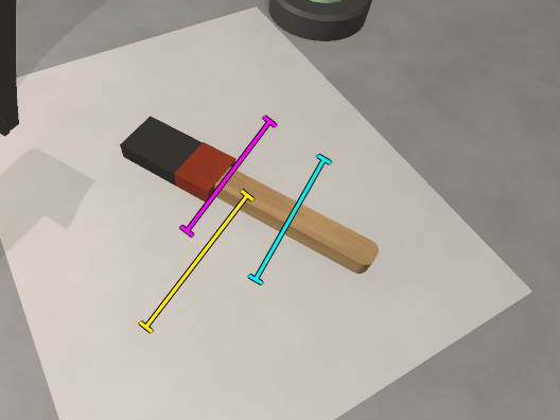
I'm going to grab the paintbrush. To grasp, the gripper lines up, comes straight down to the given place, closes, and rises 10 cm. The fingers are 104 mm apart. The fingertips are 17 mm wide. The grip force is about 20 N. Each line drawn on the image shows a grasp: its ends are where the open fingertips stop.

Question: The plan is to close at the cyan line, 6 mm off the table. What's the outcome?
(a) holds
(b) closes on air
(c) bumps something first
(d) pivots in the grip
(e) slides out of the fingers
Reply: a
